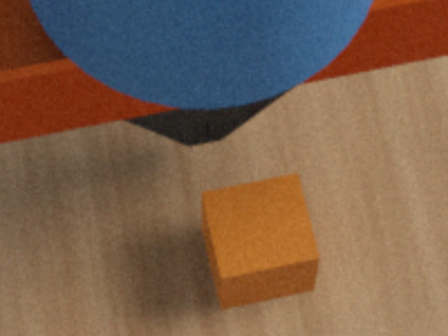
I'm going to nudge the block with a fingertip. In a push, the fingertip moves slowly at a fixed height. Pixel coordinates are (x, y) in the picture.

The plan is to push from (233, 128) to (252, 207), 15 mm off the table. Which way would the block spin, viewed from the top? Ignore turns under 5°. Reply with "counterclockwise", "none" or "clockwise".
none
